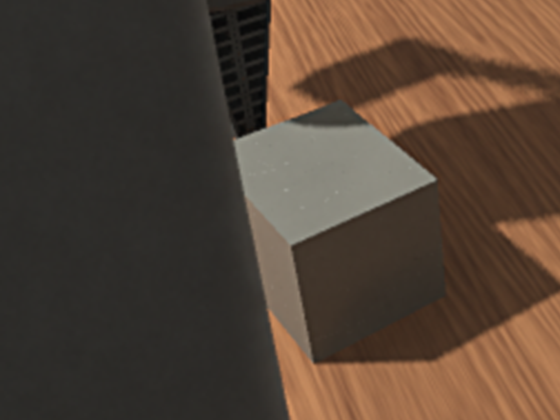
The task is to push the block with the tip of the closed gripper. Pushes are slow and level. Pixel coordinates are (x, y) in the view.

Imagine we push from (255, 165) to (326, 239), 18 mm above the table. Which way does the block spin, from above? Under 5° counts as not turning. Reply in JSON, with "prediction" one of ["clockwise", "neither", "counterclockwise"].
{"prediction": "neither"}
